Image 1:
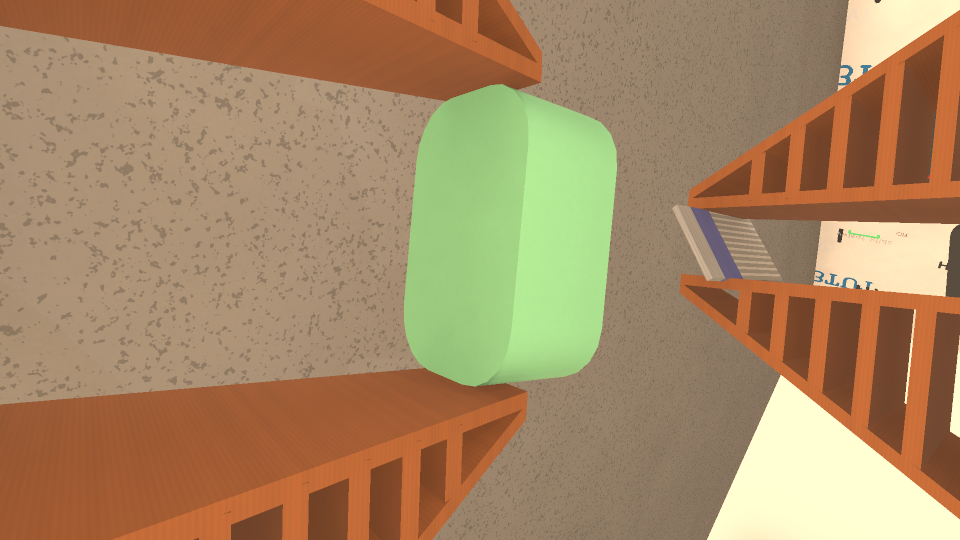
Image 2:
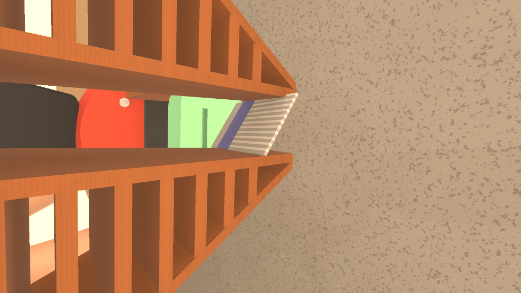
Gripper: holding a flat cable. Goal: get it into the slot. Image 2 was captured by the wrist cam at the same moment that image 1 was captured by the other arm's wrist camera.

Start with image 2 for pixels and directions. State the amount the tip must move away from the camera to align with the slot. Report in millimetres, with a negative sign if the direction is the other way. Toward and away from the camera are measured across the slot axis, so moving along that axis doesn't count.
+5
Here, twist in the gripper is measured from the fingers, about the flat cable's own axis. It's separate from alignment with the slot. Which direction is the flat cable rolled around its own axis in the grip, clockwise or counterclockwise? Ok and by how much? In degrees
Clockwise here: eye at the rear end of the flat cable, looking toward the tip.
31 deg clockwise
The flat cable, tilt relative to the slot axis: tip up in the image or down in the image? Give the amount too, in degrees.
2 deg down
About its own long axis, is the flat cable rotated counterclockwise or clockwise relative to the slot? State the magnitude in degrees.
31 deg clockwise
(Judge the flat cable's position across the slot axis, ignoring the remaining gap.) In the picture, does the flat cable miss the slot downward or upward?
It misses upward in the picture.
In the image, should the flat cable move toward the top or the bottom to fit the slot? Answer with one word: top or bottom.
bottom
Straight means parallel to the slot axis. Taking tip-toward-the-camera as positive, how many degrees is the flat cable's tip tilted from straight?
-2 degrees
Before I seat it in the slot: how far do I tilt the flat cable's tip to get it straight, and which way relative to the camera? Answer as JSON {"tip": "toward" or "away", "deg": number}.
{"tip": "toward", "deg": 2}
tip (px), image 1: (691, 241)
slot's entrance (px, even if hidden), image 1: (560, 236)
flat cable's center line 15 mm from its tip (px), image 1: (736, 246)
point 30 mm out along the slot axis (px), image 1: (674, 252)
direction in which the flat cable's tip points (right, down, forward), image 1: [-0.80, -0.03, -0.60]
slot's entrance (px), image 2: (205, 129)
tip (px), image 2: (225, 125)
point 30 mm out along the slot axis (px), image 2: (246, 133)
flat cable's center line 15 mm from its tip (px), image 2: (253, 124)
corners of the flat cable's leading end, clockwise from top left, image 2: (236, 103), (239, 105), (214, 149), (210, 146)
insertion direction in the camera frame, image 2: [-0.56, -0.08, 0.83]
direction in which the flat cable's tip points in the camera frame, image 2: [-0.53, -0.04, 0.84]
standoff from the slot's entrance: 27 mm
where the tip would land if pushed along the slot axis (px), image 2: (192, 123)
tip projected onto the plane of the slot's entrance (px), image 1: (588, 223)
